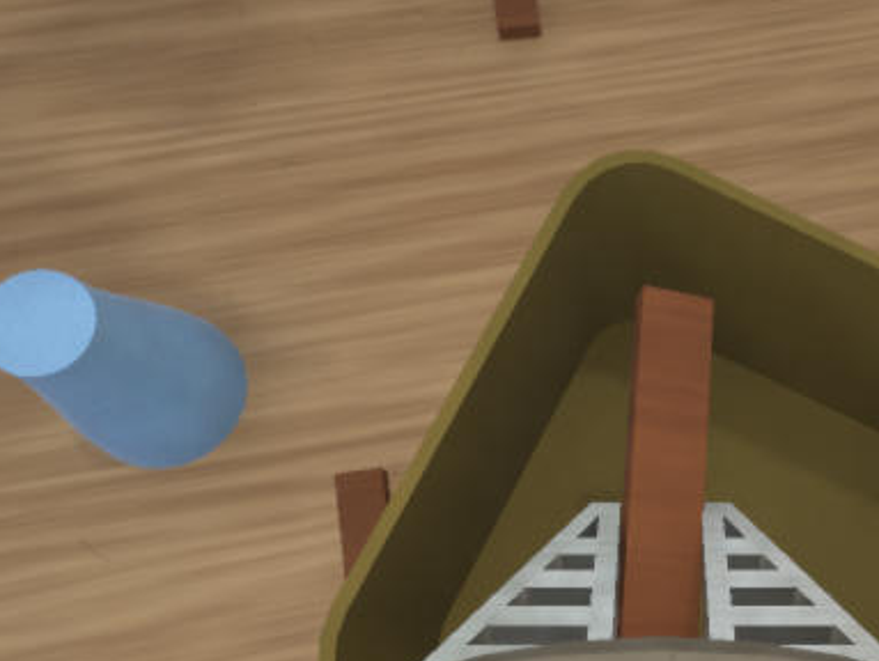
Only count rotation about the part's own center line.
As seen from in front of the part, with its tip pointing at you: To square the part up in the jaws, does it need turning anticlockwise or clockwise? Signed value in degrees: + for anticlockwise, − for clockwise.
-17
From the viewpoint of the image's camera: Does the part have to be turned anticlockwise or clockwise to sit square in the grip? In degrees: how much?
anticlockwise, 17 degrees
